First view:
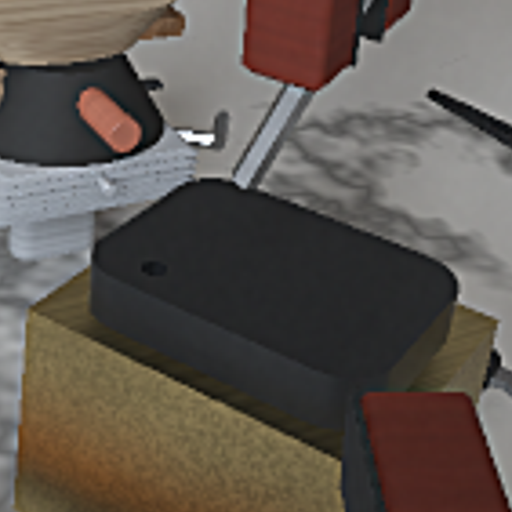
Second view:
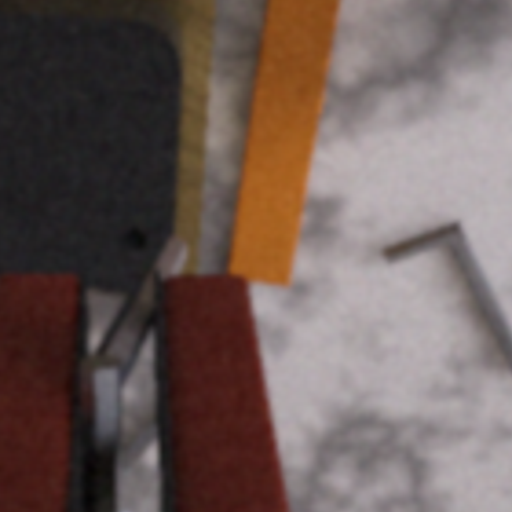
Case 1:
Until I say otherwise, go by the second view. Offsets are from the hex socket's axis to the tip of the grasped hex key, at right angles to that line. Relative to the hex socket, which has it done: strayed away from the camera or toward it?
toward
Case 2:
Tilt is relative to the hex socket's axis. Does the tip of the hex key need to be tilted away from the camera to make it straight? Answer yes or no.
no
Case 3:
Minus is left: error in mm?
7 mm
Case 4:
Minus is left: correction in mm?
-7 mm
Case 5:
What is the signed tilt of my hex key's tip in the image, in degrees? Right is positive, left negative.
8°
